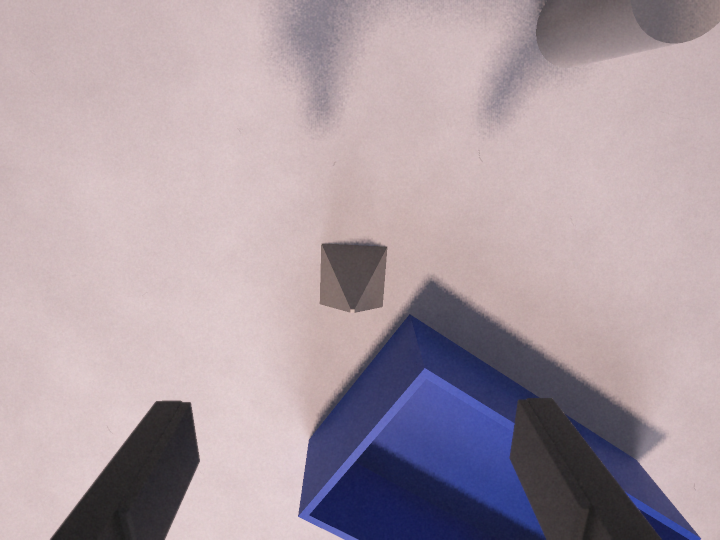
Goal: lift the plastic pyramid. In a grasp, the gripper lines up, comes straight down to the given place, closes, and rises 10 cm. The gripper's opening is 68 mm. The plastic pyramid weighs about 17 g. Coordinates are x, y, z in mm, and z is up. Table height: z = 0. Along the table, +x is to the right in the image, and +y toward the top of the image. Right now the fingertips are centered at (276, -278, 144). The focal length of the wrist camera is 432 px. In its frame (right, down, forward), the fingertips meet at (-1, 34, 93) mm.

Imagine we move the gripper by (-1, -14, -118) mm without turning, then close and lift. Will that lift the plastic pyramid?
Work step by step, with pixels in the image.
Open fingertips: (281, 287) and (422, 286)
Their height above the table: 26 mm
Way in: clear.
The fingers overlap it by 19 mm from their tips.
Width at the pads: 15 mm
Once gripped, the pads press on it about 20° from head-on.
Weight: about 17 g
Center of mass: (352, 284), 2 mm horizontally from the middle of where it's gripped
The pads can hold that.
Answer: Yes

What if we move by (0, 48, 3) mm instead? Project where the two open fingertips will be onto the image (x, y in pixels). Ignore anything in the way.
(156, 215) and (550, 214)

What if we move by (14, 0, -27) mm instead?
(282, 363) and (530, 362)

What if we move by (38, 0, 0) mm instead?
(372, 429) and (686, 427)

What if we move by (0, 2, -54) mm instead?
(252, 313) and (457, 312)

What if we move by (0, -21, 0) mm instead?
(208, 507) and (501, 504)

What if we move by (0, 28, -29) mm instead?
(221, 264) and (485, 263)

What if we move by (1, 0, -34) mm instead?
(239, 348) and (474, 347)
